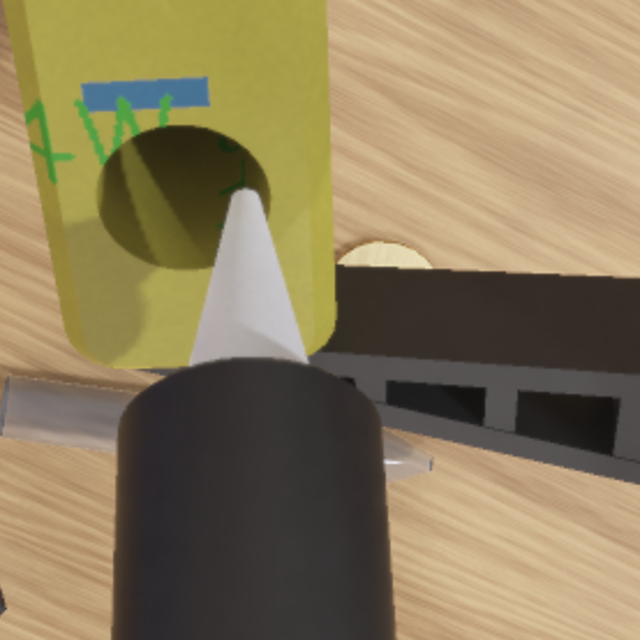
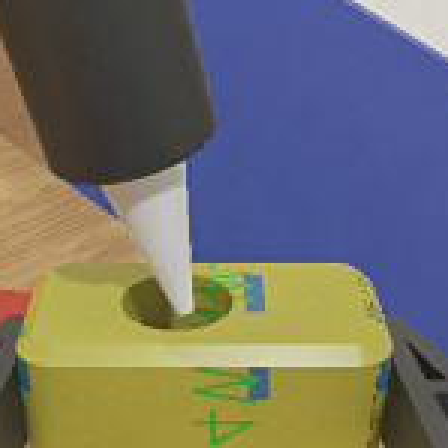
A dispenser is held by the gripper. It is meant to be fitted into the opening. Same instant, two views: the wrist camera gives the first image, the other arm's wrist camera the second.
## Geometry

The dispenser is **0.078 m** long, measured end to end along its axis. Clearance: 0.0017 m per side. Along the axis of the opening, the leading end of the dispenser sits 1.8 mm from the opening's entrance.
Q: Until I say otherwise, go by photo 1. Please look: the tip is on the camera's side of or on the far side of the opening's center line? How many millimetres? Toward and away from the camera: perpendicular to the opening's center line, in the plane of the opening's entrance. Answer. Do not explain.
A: camera's side, 2 mm
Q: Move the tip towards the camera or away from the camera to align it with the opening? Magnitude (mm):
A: away, 2 mm
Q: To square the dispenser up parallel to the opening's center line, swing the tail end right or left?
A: left
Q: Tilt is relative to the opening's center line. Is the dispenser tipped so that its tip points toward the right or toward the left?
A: Its tip points toward the left.
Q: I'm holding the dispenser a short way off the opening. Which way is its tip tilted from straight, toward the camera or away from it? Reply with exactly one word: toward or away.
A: toward
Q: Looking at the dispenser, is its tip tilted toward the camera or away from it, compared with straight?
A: toward
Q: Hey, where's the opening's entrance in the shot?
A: [183, 200]
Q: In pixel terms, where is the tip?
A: [245, 198]
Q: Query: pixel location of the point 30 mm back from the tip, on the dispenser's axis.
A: [251, 517]
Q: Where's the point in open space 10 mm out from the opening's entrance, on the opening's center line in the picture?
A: [179, 274]
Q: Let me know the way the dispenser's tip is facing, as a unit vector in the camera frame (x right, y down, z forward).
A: [-0.02, -0.86, 0.51]
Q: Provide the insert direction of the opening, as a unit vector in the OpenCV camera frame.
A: [0.00, -0.71, 0.70]
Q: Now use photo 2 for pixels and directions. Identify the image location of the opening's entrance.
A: [177, 300]
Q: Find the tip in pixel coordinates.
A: [185, 309]
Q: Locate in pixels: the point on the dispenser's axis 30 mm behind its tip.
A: [115, 83]
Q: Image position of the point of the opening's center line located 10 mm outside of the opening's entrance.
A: [175, 232]
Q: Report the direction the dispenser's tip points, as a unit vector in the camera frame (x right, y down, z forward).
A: [0.24, 0.82, 0.51]
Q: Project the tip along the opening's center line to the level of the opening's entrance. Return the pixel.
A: [185, 321]
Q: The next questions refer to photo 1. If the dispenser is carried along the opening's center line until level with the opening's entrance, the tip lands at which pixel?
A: [245, 185]
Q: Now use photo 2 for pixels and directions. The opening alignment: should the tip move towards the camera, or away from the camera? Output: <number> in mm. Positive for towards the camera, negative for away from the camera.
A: -5
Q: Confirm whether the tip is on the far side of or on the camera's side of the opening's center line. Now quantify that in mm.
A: camera's side, 5 mm
